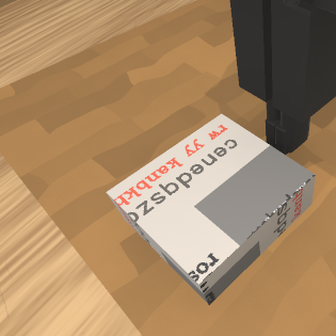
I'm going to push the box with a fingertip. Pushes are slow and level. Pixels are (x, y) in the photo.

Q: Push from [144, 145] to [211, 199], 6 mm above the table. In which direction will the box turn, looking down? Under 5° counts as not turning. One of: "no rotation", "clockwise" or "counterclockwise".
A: no rotation

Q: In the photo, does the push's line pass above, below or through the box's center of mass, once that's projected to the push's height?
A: Through it

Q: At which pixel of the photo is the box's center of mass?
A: [216, 198]
